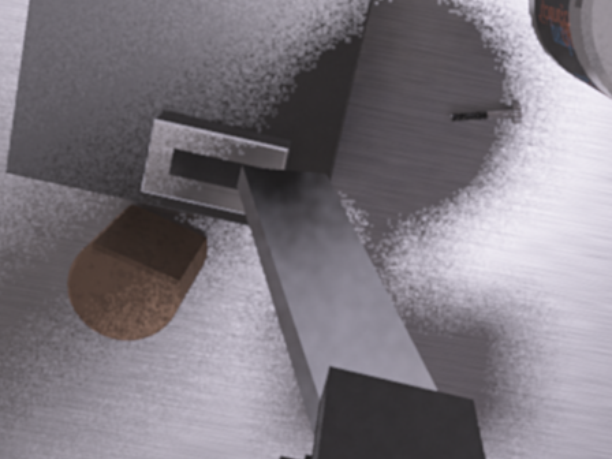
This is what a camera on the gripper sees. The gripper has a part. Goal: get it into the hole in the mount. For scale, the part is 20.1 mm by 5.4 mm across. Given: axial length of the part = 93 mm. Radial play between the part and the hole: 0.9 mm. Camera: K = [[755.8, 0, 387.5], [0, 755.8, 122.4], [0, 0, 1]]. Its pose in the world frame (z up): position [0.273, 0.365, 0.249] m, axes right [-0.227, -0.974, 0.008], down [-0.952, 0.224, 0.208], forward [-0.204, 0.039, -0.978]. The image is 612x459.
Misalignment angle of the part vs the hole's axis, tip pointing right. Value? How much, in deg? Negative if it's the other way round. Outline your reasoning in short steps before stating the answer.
Tip at (282, 179)
50 mm back along its center line: (342, 325)
If it were straight, that would be at (243, 265)
The difference has a component of 93.8 px right
At about 5.9 px/mm, that's 93.8 / 5.9 = 15.9 mm
Its rear end leans asin(15.9 / 50) = 19° that way, so its tip points left
Final answer: -19

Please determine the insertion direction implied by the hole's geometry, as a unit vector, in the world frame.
[0.00, 0.00, -1.00]

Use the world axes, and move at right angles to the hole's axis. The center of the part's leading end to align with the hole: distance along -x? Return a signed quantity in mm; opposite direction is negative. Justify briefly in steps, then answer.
Move right ≈ -19.2 mm, along [-0.23, -0.97, 0.00]
Move toward the bottom of the picture ≈ 2.2 mm, along [-0.97, 0.23, 0.00]
x: -19.2 × -0.23 + 2.2 × -0.97 = 2.3 mm
Final answer: -2.3

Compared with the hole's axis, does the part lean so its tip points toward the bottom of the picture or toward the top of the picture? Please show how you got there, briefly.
Tip at (282, 179)
50 mm back along its center line: (342, 325)
If it were straight, that would be at (243, 265)
The difference has a component of 72.1 px toward the bottom of the picture
At about 5.49 px/mm, that's 72.1 / 5.49 = 13.1 mm
Its rear end leans asin(13.1 / 50) = 15° that way, so its tip points toward the top of the picture
Final answer: Up

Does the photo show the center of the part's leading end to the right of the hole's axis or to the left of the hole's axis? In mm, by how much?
Right, 19.2 mm

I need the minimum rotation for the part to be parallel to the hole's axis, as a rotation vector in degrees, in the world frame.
[-15, 19, 0]

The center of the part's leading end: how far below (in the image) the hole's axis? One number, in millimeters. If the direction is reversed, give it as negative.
-2.2

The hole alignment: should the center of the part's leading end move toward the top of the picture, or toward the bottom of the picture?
Down

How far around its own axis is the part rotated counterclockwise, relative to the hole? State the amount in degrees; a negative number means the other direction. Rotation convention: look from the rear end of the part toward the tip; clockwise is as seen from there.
-1
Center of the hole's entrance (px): (213, 170)
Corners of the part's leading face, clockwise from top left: (241, 165), (326, 173), (320, 193), (236, 186)
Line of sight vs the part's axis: 33 degrees
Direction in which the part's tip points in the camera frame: [-0.33, -0.45, 0.83]
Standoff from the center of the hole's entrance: 15.6 mm
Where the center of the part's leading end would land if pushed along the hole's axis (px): (290, 162)
